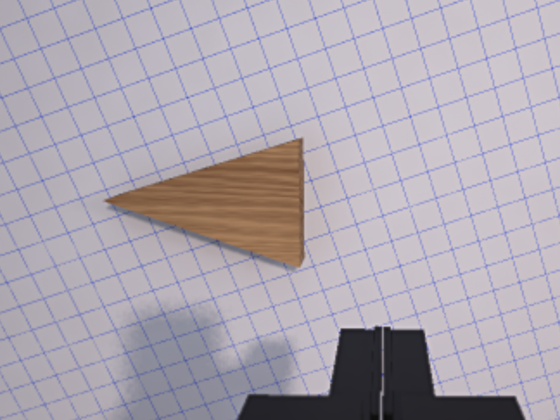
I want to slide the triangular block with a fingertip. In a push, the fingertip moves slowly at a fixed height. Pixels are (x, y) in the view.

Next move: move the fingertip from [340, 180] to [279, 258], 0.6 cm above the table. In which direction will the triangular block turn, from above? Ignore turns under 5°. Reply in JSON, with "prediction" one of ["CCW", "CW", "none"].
{"prediction": "CW"}
